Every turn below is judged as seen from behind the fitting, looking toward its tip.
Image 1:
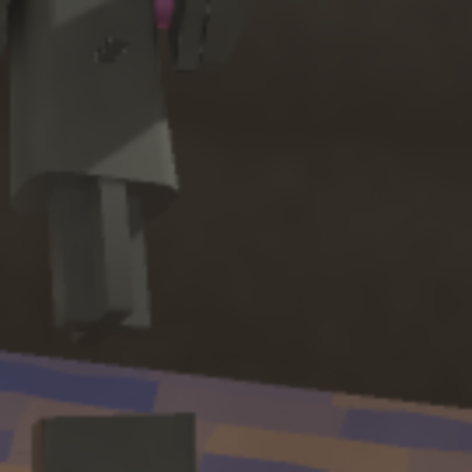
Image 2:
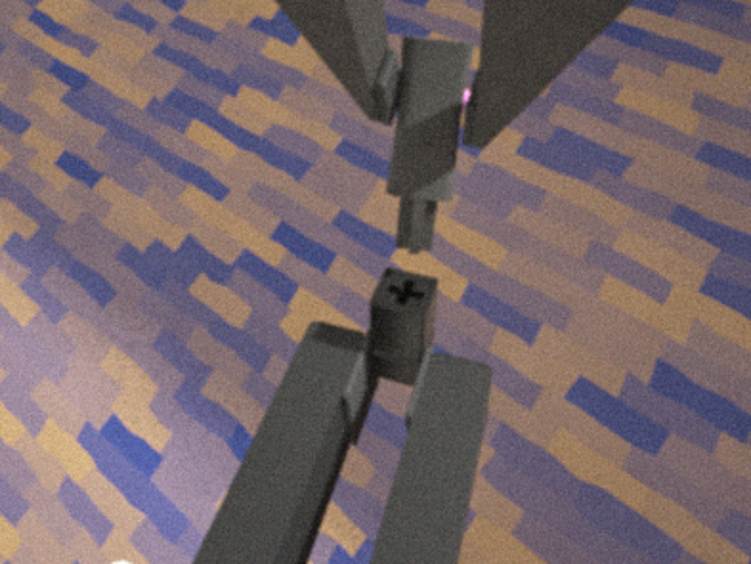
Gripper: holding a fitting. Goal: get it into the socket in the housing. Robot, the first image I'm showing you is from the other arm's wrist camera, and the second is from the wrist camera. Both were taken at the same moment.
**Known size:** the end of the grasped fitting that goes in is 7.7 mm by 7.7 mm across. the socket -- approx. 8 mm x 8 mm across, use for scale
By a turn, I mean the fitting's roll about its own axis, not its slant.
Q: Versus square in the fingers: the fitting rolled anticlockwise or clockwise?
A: anticlockwise
